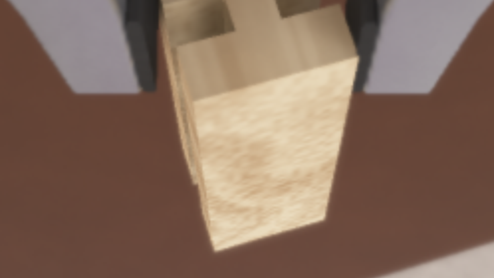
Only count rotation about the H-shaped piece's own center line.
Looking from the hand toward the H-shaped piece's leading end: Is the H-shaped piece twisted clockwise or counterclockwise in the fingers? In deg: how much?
16.6° counterclockwise
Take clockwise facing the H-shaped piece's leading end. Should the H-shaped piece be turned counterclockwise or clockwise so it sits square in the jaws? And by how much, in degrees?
16.6° counterclockwise
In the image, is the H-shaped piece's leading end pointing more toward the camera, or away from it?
away
